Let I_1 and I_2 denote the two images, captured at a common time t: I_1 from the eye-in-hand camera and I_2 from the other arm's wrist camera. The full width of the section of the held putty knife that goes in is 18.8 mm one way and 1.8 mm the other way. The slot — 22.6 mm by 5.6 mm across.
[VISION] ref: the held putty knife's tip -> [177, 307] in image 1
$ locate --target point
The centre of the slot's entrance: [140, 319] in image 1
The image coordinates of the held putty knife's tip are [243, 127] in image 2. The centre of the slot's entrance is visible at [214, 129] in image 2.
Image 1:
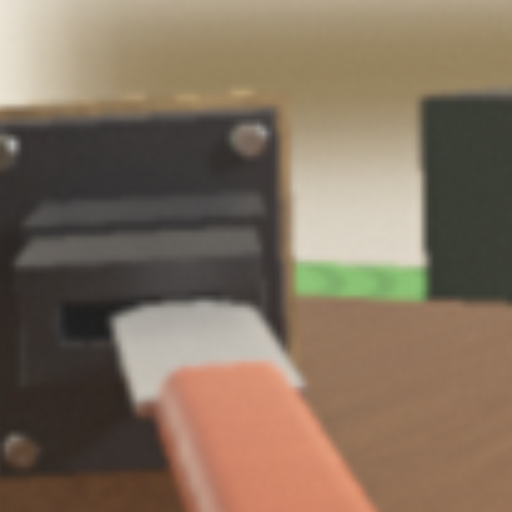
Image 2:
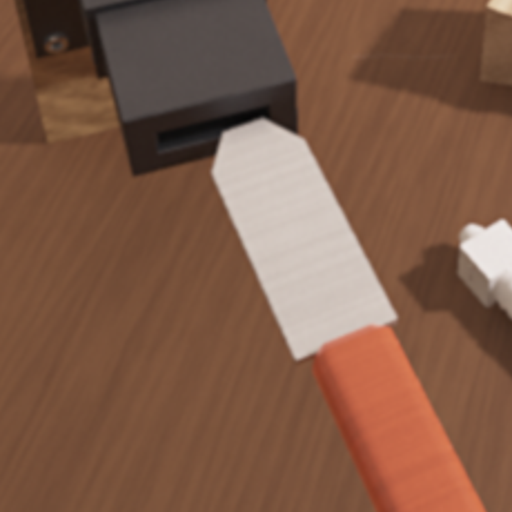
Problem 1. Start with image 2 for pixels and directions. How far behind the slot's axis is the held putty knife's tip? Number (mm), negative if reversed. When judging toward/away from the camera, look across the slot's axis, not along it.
-1
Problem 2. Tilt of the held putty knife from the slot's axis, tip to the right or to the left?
left
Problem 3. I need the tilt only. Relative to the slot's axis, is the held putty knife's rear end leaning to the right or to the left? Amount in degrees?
right, 5.6°
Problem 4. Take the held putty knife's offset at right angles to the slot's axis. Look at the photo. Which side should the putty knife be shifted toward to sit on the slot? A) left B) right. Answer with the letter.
A
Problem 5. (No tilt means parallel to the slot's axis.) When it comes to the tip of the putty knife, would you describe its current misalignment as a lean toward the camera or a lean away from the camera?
Toward
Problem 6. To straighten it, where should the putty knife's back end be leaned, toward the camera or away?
It should be leaned toward the camera.
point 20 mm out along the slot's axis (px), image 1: [136, 345]
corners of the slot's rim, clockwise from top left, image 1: [58, 304], [220, 295], [223, 335], [61, 344]
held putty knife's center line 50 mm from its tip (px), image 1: [224, 406]
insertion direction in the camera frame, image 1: [-0.21, -0.16, 0.96]
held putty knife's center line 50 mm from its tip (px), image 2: [352, 352]
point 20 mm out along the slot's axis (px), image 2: [240, 210]
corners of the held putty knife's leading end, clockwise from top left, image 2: [223, 132], [262, 118], [262, 121], [223, 135]
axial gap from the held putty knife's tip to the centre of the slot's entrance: 3 mm
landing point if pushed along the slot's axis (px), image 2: [239, 116]
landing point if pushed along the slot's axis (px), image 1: [177, 303]
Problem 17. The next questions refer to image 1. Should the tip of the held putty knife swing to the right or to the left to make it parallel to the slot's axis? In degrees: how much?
right, 6.3°
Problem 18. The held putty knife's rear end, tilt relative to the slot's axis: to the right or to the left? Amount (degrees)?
right, 6.3°
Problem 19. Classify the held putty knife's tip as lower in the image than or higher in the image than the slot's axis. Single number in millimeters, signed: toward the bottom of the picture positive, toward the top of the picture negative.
-2
